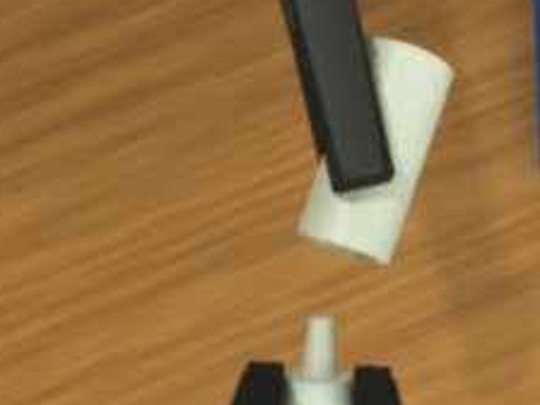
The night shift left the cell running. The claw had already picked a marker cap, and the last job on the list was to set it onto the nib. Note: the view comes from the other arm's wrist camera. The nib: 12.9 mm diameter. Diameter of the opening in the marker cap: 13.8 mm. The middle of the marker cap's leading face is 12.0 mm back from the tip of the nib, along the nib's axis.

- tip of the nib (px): [321, 317]
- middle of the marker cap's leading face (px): [342, 249]
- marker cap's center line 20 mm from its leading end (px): [380, 136]
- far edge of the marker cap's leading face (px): [339, 251]
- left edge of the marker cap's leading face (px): [296, 233]
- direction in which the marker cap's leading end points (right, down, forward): [-0.32, 0.95, 0.02]
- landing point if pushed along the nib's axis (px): [339, 318]
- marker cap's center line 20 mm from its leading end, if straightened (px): [348, 128]

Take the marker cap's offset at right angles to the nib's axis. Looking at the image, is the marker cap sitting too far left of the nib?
No

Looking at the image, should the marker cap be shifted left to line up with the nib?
Yes

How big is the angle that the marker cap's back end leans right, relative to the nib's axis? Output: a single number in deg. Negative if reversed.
16

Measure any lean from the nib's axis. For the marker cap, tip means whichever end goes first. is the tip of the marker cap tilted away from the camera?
no
